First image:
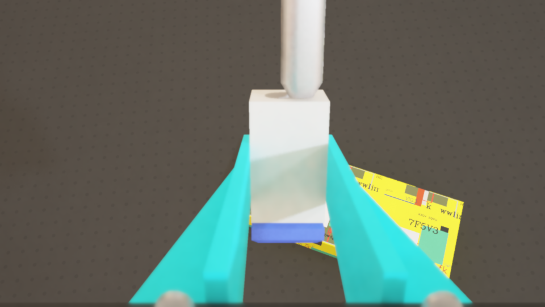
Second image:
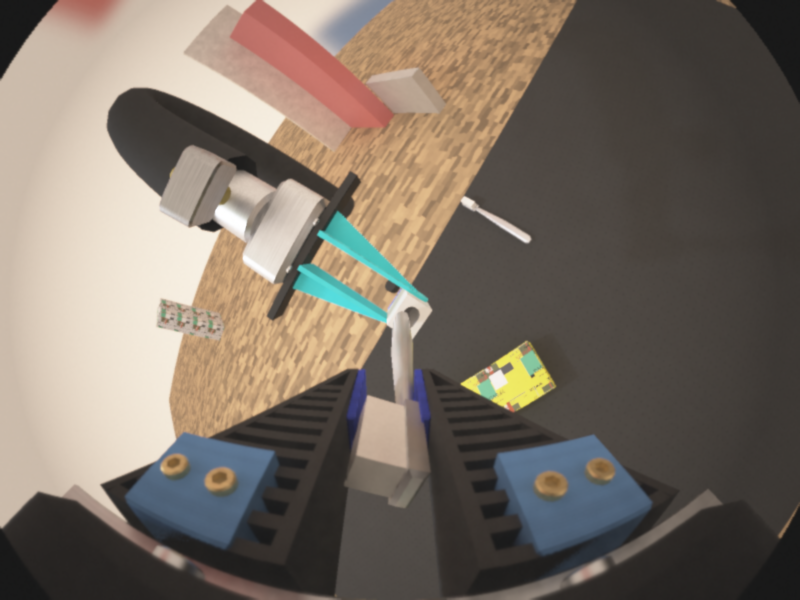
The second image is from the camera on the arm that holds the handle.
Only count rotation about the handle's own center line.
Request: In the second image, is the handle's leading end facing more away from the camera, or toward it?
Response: Away
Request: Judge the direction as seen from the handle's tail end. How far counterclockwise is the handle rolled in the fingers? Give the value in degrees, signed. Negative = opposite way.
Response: -19
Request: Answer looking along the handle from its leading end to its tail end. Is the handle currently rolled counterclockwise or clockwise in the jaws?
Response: Counterclockwise
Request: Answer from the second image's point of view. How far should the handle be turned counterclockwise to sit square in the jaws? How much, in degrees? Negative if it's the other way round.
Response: 19
